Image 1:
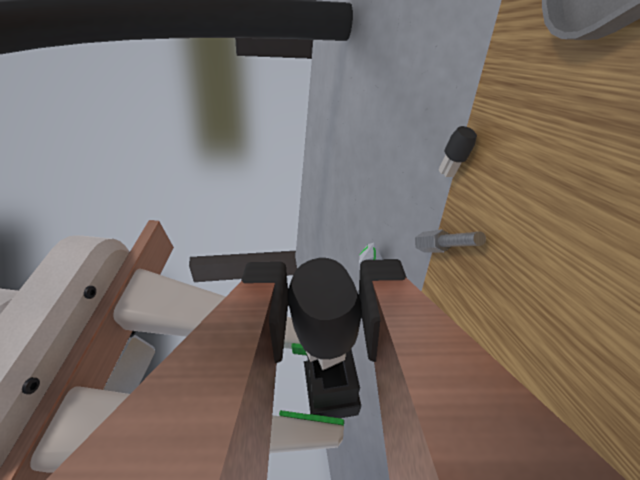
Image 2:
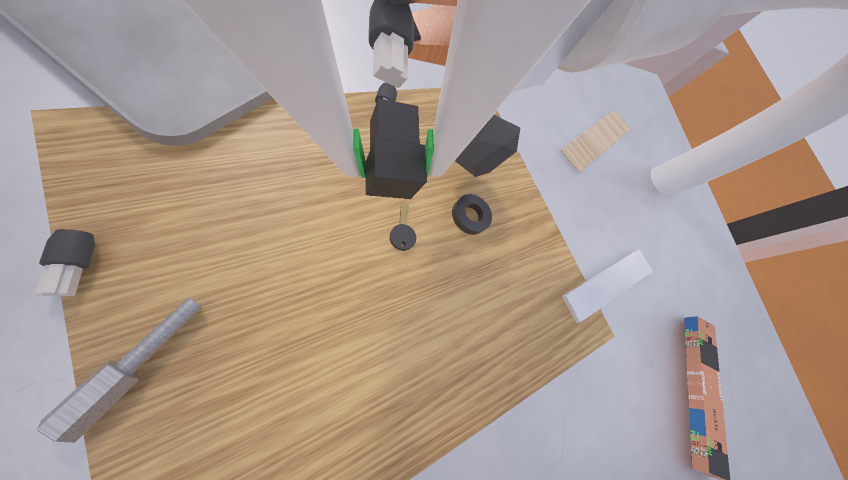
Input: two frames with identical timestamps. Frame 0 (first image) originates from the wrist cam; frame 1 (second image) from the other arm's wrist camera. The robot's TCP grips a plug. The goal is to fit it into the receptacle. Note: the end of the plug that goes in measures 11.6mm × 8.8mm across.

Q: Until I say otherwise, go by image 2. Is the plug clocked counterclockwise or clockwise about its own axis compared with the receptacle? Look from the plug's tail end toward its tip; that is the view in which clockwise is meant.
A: Counterclockwise

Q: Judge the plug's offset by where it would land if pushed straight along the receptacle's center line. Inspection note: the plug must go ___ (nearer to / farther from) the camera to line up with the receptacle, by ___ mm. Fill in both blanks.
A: Farther from, 2.3 mm

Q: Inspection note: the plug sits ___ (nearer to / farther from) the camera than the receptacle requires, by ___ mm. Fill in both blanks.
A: Nearer to, 2.3 mm

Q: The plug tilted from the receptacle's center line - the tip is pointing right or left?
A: Left

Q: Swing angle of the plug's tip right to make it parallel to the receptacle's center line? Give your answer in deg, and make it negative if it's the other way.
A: 2
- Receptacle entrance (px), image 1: (332, 366)
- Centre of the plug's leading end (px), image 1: (325, 345)
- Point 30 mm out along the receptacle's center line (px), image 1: (334, 324)
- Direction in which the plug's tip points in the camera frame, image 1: [0.04, 0.59, 0.80]
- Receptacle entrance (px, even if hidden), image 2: (393, 113)
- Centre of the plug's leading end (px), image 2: (390, 77)
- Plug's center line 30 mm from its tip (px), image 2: (391, 13)
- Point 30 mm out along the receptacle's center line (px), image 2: (391, 47)
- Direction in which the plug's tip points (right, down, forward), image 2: [0.00, 0.98, -0.21]
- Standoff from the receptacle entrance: 1.38 cm
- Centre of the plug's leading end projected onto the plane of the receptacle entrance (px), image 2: (390, 109)
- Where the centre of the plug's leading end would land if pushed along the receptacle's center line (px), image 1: (324, 363)

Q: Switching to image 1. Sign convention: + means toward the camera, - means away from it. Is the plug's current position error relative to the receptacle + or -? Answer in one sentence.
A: The error is -.

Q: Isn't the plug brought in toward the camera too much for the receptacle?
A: No

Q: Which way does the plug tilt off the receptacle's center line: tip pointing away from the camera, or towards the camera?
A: Away
